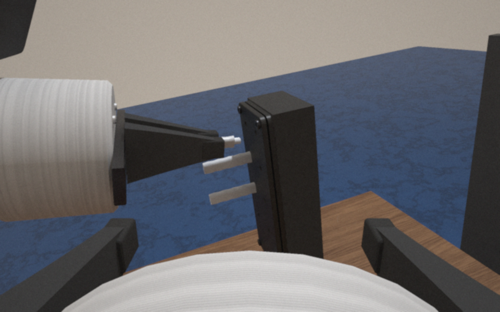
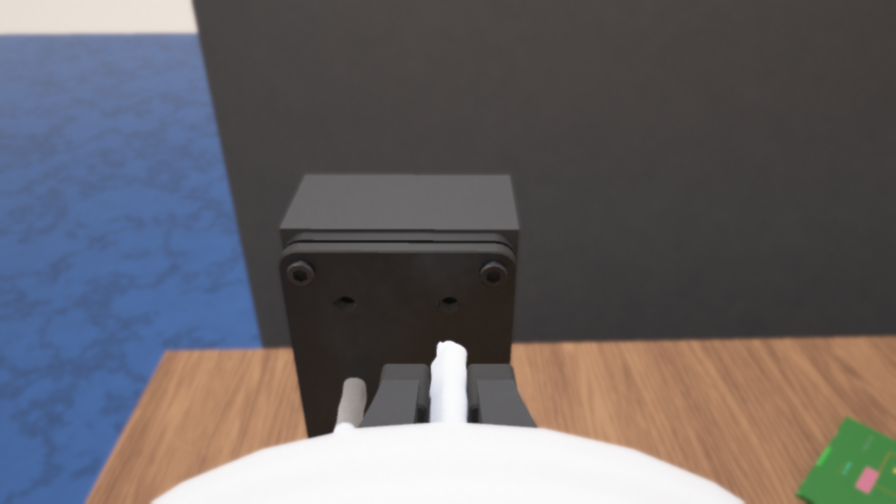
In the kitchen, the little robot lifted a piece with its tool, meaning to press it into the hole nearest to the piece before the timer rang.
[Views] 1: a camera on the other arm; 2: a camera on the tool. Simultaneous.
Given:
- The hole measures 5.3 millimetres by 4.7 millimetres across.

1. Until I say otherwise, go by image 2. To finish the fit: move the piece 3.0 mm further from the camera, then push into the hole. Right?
No. That move goes the wrong way. Swing the piece's back end 7 deg further from the camera, pivoting on its leading end. Roll it 31 deg anticlockwise, as seen from its back end. Shift the piece 3.0 mm nearer to the camera. Then slide it straight in.
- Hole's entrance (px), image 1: (255, 133)
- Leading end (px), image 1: (240, 140)
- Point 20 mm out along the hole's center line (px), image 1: (229, 139)
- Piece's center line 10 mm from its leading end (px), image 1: (226, 142)
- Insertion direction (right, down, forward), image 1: [0.94, -0.24, 0.23]
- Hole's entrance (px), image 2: (449, 305)
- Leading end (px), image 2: (448, 348)
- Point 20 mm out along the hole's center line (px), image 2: (448, 361)
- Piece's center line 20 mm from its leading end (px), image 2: (448, 406)
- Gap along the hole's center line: 12.3 mm
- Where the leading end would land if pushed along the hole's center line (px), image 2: (449, 314)
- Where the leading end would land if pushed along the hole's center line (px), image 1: (256, 136)
